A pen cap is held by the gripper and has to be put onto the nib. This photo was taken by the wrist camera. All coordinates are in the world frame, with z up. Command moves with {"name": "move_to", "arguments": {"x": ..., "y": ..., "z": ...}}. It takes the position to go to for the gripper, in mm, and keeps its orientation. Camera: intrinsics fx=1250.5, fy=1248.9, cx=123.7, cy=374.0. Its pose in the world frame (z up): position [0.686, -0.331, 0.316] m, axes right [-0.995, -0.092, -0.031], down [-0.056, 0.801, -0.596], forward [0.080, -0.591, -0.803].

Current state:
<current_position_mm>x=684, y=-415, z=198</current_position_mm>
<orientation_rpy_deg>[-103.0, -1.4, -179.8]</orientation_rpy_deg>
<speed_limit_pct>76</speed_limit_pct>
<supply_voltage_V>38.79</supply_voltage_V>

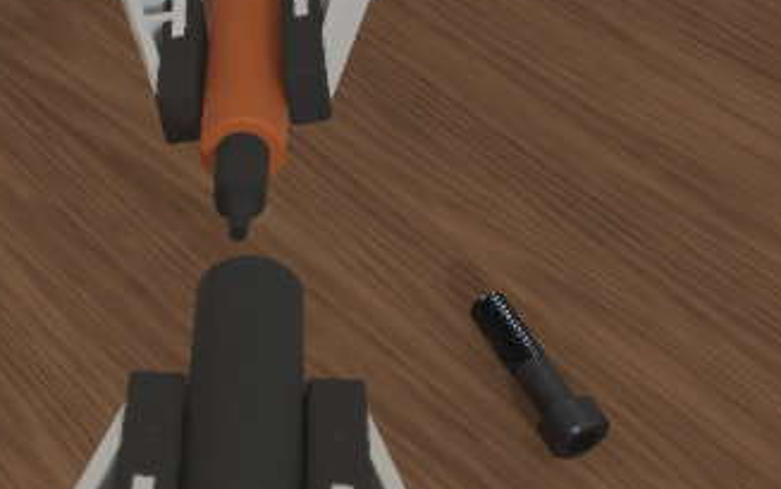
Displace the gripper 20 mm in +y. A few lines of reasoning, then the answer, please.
Now at x=684, y=-415, z=198
Move by x=0, y=20, z=0
x: 684 + 0 = 684
y: -415 + 20 = -395
z: 198 + 0 = 198
=> {"name": "move_to", "arguments": {"x": 684, "y": -395, "z": 198}}
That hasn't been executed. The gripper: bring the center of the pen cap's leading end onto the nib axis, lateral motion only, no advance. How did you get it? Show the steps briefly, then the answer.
Now at x=684, y=-415, z=198
Move by x=2, y=2, z=-13
x: 684 + 2 = 686
y: -415 + 2 = -413
z: 198 - 13 = 185
=> {"name": "move_to", "arguments": {"x": 686, "y": -413, "z": 185}}
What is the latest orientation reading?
[-103.0, -1.4, -179.8]
